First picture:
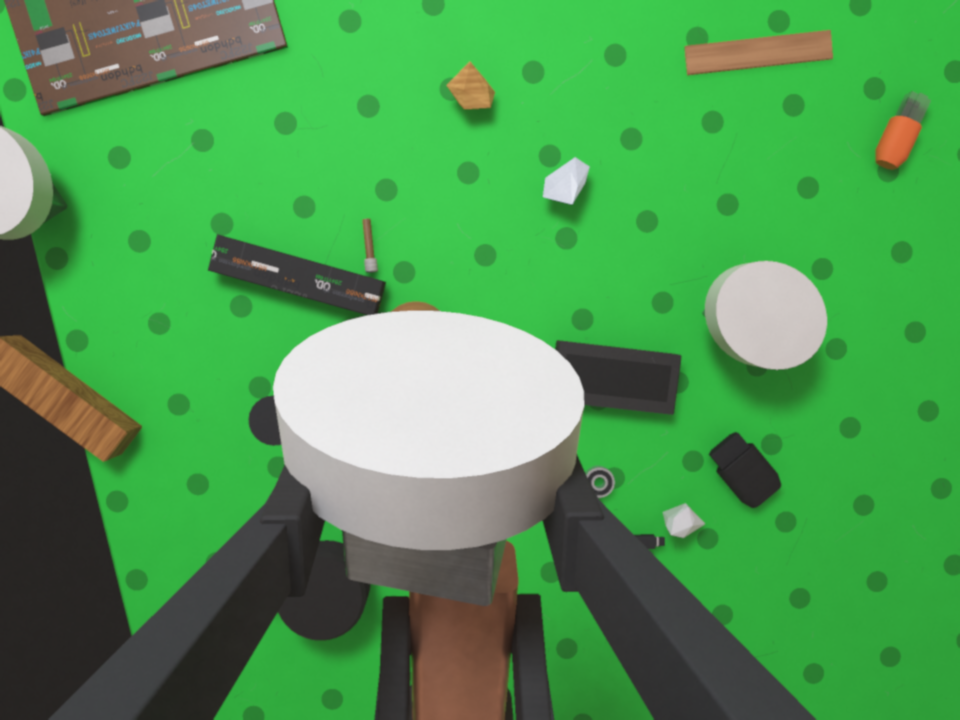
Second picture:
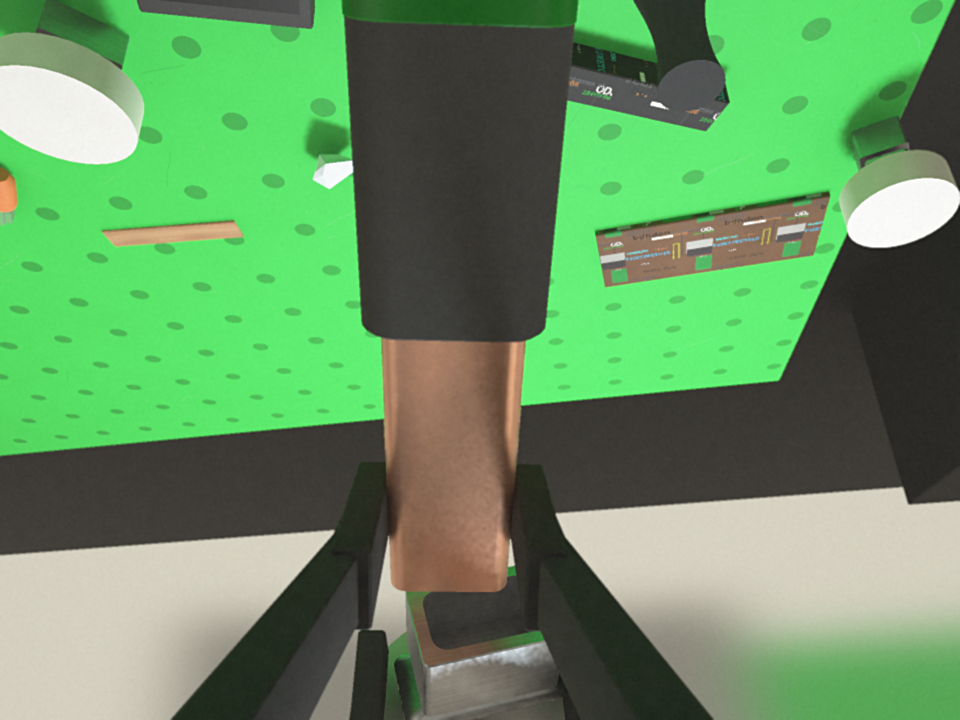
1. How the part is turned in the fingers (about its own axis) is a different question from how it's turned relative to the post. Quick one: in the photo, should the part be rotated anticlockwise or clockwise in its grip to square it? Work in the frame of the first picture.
It should be rotated anticlockwise in its grip.
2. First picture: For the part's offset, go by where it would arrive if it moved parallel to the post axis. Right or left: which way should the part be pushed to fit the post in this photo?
It should be pushed to the right.
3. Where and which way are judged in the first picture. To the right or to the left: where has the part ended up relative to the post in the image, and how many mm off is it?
To the left, 8 mm
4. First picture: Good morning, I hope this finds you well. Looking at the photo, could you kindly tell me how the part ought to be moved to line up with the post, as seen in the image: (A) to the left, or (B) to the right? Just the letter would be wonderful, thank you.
B
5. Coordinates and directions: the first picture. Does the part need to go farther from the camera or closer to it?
Farther from the camera, by 5 mm.
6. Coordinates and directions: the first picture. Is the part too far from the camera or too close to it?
Too close to the camera, by 5 mm.
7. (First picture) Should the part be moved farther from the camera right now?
Yes
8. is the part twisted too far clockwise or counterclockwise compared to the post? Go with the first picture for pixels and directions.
clockwise
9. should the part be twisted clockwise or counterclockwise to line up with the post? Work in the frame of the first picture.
counterclockwise
